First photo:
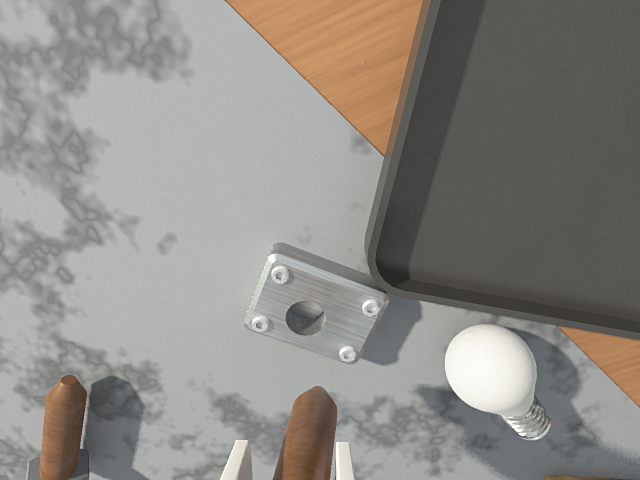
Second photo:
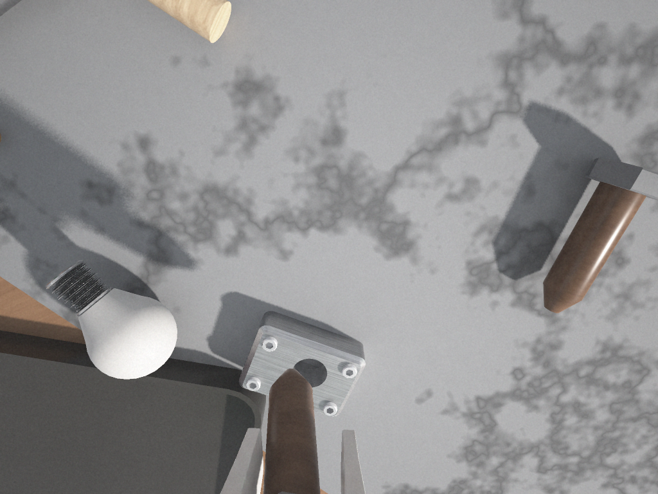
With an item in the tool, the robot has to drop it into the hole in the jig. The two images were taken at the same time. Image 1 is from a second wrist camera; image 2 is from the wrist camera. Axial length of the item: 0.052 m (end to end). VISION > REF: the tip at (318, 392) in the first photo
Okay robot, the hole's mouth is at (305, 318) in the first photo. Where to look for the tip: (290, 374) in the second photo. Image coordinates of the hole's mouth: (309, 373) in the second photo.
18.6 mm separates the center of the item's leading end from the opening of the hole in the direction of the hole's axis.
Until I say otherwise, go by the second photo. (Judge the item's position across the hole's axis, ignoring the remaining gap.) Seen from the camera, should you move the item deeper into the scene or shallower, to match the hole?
Deeper
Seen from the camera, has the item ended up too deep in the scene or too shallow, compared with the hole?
Too shallow
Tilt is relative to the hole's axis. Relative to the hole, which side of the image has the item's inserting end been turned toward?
Left
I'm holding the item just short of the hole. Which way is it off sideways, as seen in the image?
Left.
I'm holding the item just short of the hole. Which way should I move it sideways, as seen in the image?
Right.
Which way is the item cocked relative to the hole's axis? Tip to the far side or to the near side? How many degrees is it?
near side, 2 deg
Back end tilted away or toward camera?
away
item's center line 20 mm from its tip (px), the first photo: (308, 443)
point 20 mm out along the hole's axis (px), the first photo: (302, 355)
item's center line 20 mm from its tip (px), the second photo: (291, 427)
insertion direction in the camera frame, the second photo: [0.01, -0.35, 0.94]
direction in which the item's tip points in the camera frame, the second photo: [-0.10, -0.40, 0.91]
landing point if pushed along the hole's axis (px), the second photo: (296, 340)
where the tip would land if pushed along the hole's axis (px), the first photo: (319, 355)
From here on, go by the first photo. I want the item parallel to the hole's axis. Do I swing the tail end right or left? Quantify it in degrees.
right, 6 deg
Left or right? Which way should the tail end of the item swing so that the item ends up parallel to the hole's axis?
right
